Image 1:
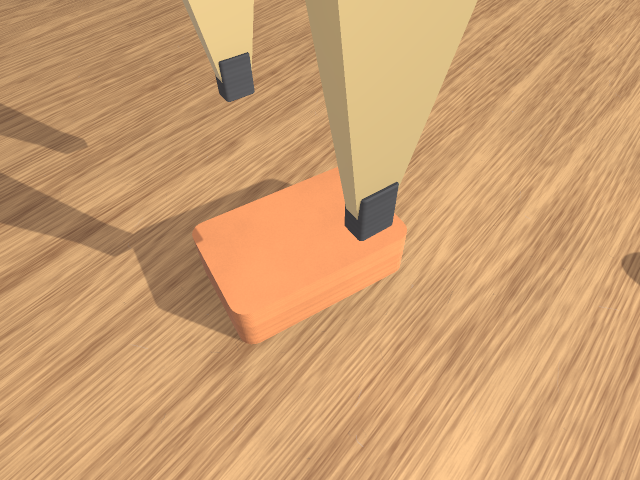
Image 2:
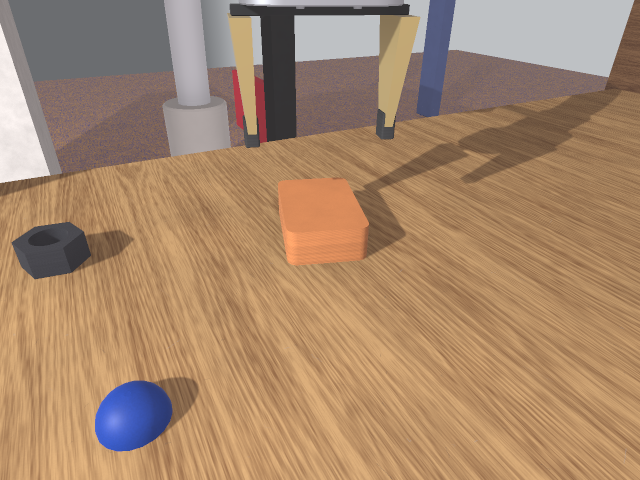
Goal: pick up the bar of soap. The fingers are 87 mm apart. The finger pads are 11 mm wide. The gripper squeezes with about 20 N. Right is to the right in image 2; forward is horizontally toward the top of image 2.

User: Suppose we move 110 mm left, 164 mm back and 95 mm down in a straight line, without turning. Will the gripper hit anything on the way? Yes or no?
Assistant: Yes
